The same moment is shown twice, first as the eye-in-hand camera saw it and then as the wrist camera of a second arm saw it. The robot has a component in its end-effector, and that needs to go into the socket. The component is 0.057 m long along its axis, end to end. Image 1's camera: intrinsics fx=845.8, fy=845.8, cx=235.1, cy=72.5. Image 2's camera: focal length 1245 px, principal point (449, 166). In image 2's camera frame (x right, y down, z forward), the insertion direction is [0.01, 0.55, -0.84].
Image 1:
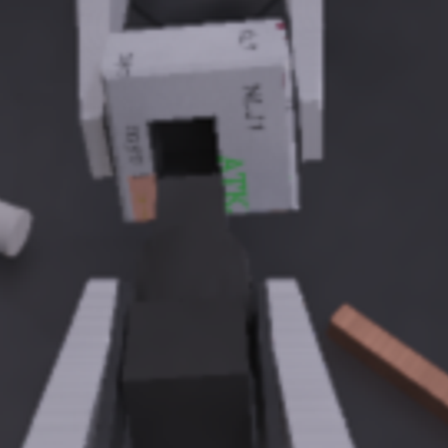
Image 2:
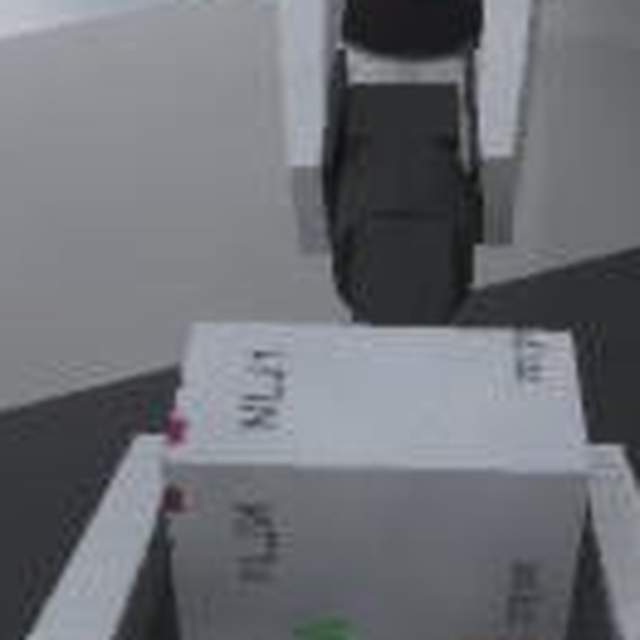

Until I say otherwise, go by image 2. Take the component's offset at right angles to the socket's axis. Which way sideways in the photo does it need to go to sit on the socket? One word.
right

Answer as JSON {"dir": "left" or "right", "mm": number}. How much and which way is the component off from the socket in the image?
{"dir": "left", "mm": 2.0}

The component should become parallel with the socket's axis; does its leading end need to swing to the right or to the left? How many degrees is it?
0 deg

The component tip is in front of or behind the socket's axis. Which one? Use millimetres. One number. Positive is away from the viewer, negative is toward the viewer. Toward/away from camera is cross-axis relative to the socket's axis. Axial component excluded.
0.9

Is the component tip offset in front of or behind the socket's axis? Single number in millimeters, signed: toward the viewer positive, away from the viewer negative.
-0.9
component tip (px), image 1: (194, 207)
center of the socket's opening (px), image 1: (186, 158)
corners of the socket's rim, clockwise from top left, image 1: (146, 120), (216, 115), (224, 194), (157, 199)
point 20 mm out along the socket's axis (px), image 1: (184, 210)
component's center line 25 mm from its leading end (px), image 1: (192, 288)
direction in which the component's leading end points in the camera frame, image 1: [-0.04, -0.43, 0.90]
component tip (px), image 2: (401, 367)
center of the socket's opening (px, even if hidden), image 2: (415, 465)
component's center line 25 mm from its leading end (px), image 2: (403, 251)
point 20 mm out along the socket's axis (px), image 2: (416, 352)
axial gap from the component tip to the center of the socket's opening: 18.1 mm
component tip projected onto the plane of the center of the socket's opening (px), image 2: (398, 470)
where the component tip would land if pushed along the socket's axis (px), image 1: (195, 161)
